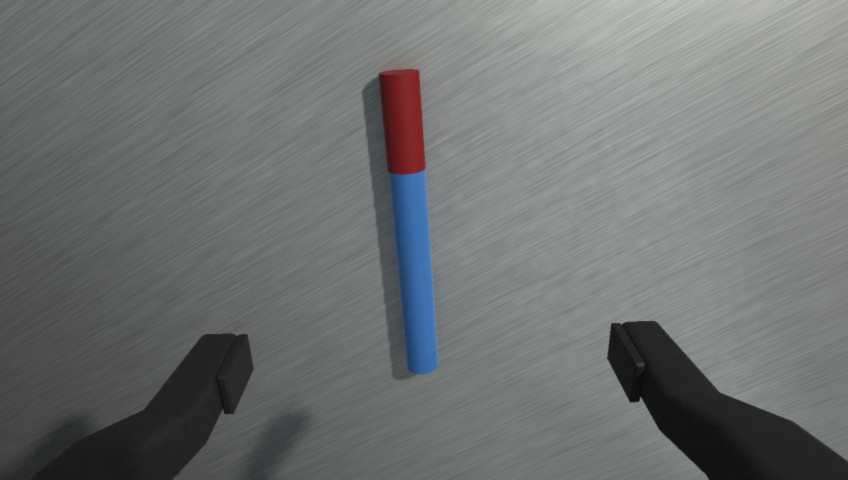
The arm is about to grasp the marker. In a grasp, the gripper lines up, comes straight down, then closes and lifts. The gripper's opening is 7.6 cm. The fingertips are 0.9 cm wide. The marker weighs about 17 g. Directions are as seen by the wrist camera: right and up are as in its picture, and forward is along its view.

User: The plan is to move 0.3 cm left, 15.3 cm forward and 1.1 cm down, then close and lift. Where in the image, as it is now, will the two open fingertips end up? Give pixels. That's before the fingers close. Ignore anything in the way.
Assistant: (341, 312) and (498, 307)

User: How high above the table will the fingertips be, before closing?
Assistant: 0.3 cm

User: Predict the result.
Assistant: It's held firmly, and lifts cleanly.
